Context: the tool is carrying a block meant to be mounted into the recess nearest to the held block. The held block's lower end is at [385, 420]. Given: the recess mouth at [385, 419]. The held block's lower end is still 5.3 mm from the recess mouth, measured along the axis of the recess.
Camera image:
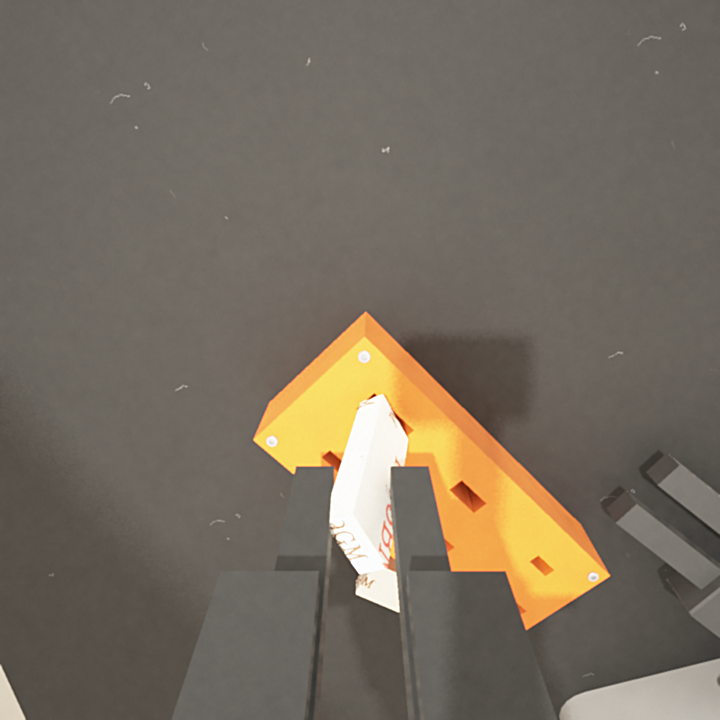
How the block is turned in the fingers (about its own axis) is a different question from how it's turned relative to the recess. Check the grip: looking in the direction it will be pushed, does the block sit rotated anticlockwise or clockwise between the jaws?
It sits rotated anticlockwise between the jaws.

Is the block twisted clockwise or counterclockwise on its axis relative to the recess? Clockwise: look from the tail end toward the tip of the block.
clockwise

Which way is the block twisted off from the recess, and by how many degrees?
Clockwise, 18°

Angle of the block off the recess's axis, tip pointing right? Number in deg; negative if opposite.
9

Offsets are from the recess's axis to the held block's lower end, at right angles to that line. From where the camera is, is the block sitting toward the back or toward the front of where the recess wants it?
front

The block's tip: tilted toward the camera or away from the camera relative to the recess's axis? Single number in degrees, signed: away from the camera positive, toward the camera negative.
-9

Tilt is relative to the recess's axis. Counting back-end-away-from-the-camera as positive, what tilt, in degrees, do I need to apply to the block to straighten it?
-9 degrees
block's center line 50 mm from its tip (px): [362, 516]
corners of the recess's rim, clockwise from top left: [356, 408], [374, 392], [414, 430], [395, 445]
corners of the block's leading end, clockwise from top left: [363, 401], [382, 395], [406, 437], [387, 443]
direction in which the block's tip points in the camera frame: [0.18, -0.49, 0.85]
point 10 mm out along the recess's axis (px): [385, 431]
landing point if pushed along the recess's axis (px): [384, 413]
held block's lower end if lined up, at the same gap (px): [385, 426]
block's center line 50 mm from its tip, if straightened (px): [388, 497]
